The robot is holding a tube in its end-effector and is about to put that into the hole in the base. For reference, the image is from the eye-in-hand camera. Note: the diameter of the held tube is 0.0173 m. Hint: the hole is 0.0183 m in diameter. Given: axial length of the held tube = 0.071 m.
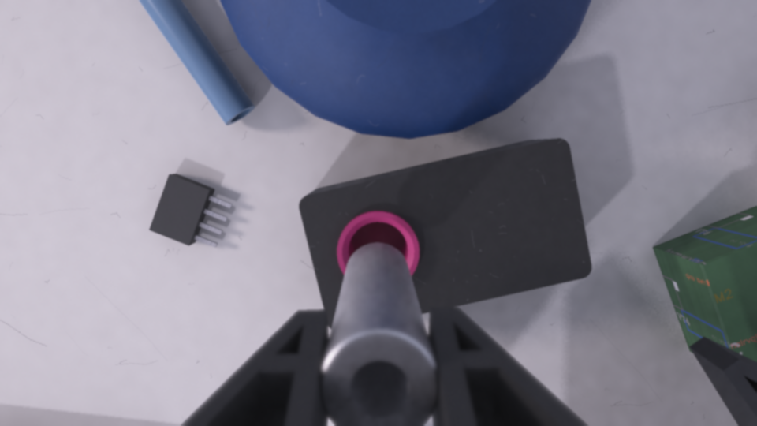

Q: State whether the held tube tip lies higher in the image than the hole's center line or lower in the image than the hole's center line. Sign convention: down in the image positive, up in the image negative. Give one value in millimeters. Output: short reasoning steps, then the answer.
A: Tip at [377, 273], hole at [378, 252]
Gap along the axis ≈ 17.2 mm
Pushed straight in, it lands at [377, 260]
Its miss has a component of 8.3 px down in the image
Scale that way ≈ 3.25 px/mm
Offset = 8.3 / 3.25 = 2.6 mm
=> +2.6
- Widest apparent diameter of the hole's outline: 60 px
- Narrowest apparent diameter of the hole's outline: 59 px
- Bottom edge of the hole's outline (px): [378, 282]
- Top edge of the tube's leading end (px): [377, 242]
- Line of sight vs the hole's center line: 11 degrees
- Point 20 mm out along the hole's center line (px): [378, 266]
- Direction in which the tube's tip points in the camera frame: [-0.01, -0.12, 0.99]
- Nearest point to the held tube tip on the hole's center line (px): [378, 264]
